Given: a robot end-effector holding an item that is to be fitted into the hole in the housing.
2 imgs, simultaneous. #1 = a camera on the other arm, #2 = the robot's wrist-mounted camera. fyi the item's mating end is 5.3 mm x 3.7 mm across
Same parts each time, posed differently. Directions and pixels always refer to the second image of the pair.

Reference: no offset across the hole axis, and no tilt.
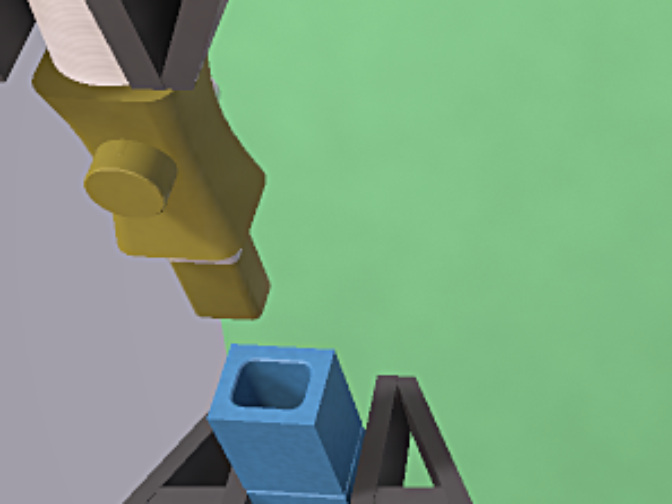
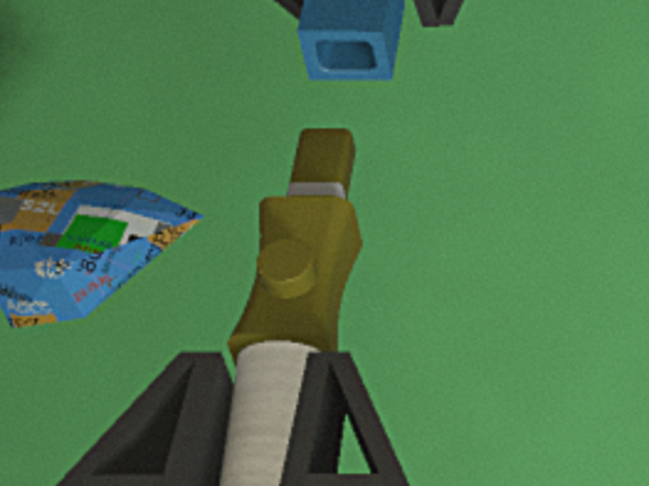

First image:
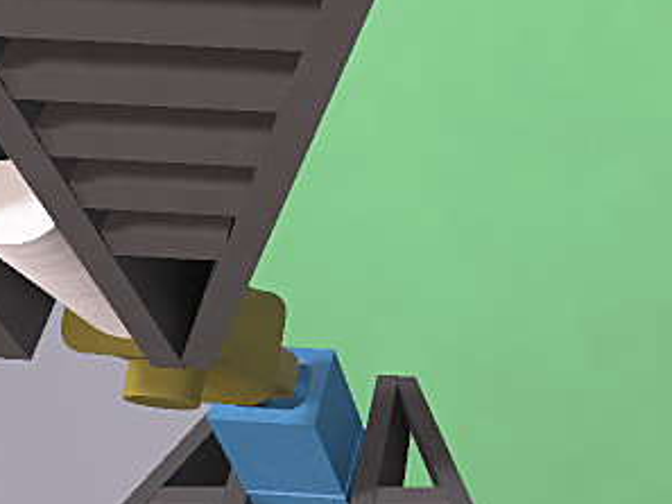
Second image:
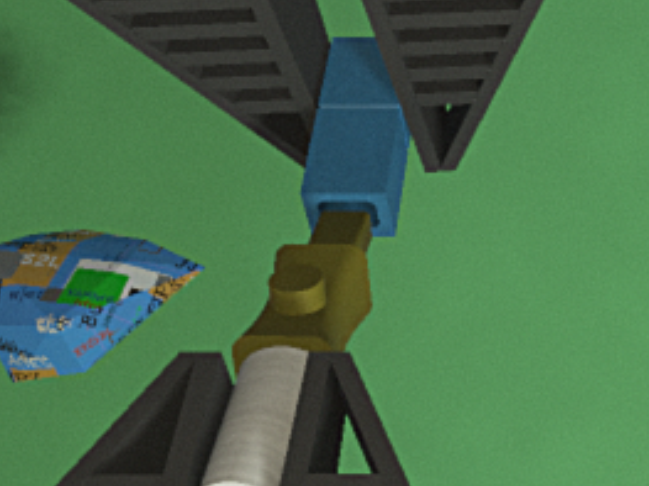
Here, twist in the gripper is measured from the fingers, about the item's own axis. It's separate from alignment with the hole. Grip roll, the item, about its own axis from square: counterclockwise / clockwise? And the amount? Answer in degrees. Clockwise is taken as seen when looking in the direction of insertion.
0.2° clockwise
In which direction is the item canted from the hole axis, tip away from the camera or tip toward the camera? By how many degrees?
19.5° away
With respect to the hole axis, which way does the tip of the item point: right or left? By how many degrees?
6.2° right
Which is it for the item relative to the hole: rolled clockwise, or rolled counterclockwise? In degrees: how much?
0.0°

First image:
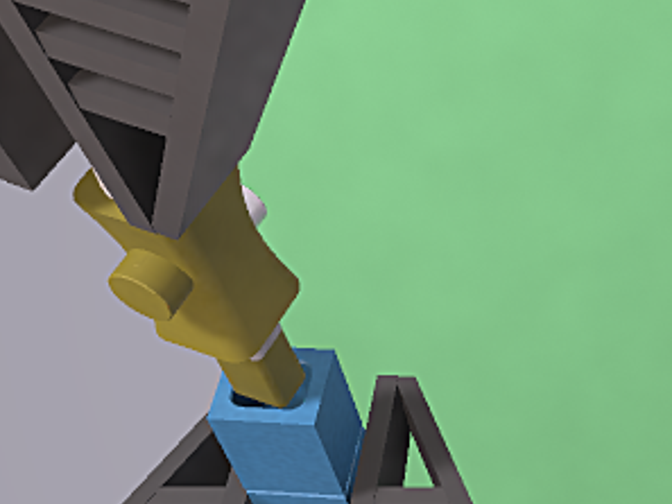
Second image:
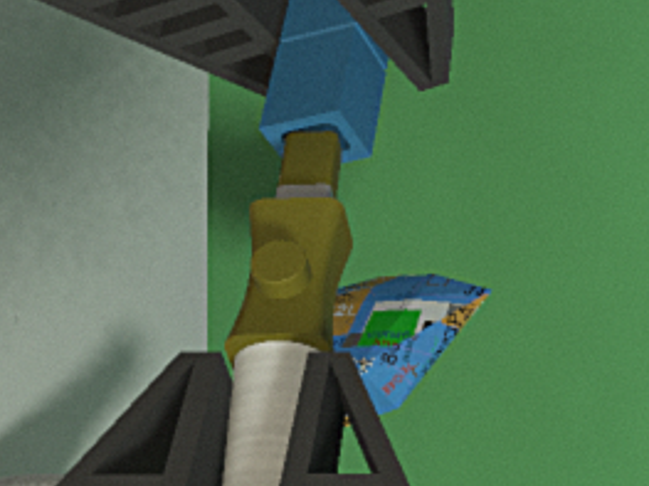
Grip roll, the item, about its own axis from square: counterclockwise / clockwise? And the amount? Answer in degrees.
0.0°
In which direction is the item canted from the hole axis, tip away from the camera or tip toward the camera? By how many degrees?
1.6° away
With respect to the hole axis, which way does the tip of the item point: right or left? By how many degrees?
2.2° left
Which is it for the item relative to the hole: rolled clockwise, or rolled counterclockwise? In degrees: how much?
17.7° clockwise

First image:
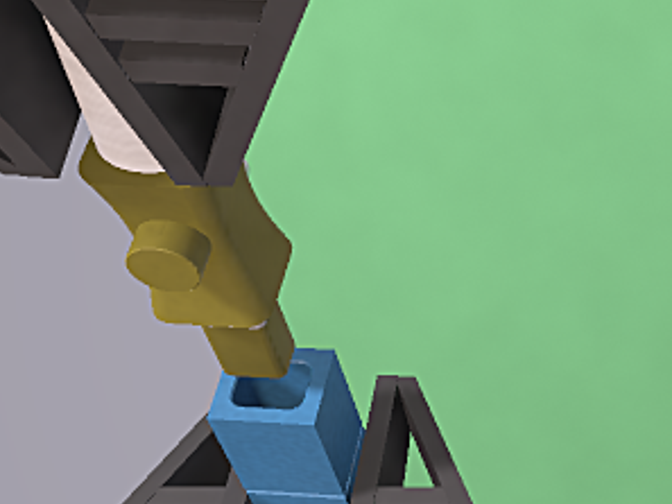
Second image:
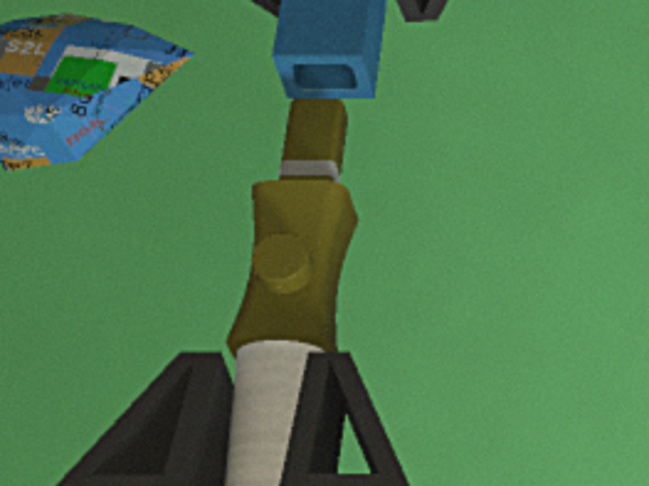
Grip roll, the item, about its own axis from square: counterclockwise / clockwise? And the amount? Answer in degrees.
0.0°
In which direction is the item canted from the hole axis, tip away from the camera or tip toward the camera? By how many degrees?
0.1° toward
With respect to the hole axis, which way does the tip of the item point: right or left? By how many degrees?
0.1° left
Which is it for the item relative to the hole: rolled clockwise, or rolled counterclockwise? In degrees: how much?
0.0°

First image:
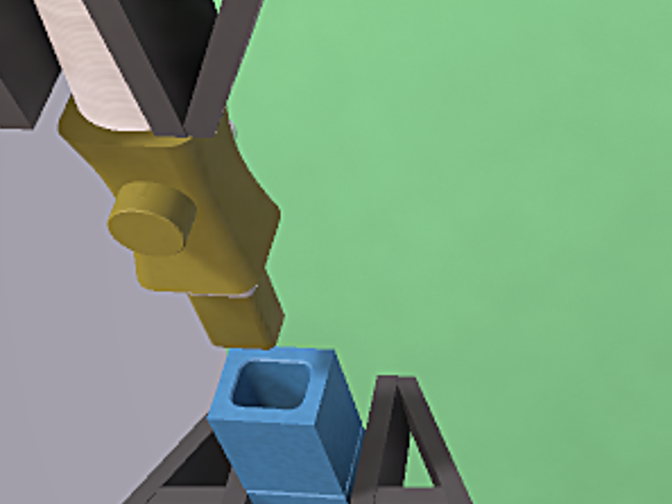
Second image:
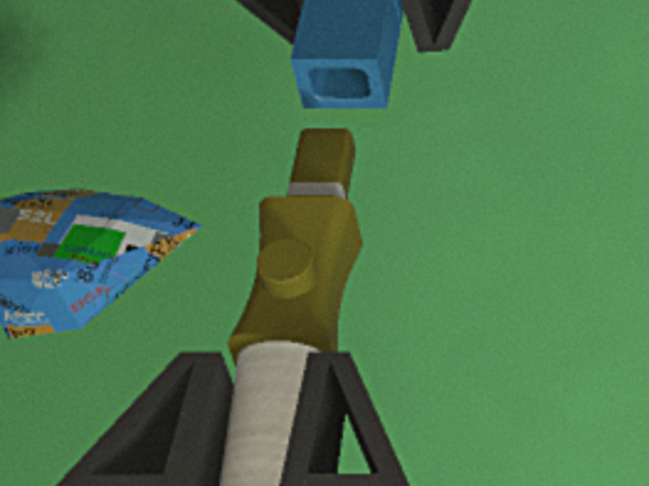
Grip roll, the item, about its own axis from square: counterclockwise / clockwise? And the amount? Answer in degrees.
0.0°
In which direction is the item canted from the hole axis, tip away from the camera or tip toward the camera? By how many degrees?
0.0°
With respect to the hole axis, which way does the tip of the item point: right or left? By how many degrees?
0.0°
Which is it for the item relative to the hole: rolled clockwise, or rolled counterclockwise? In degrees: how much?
0.0°

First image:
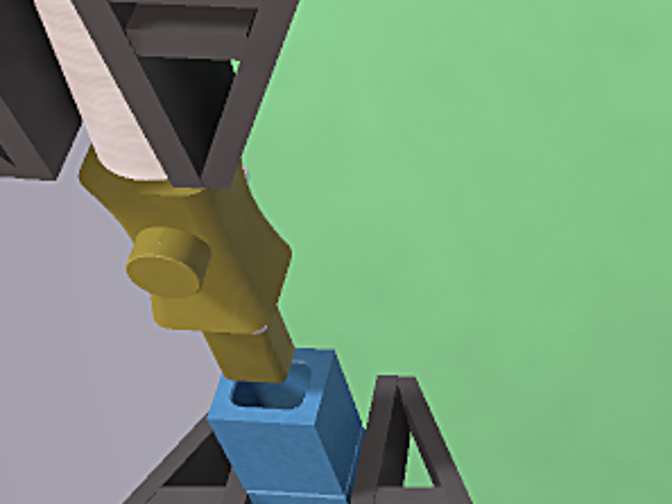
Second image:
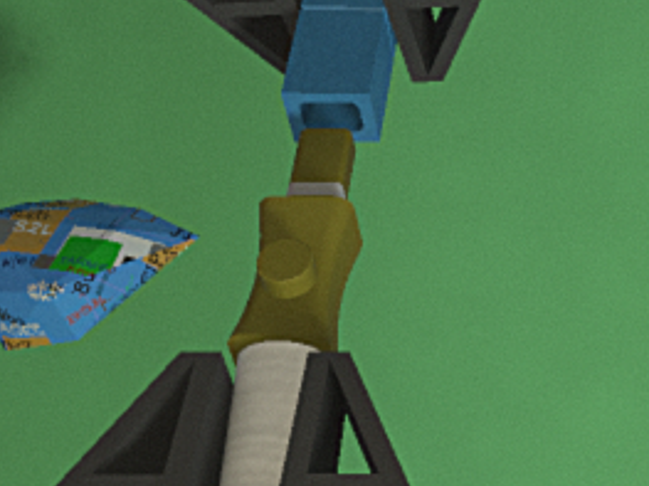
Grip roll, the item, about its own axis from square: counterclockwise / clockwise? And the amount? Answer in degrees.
0.0°
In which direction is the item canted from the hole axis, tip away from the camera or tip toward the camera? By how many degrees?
0.0°
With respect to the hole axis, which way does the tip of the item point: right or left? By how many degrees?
0.1° left
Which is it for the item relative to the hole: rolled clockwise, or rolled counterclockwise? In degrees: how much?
0.0°
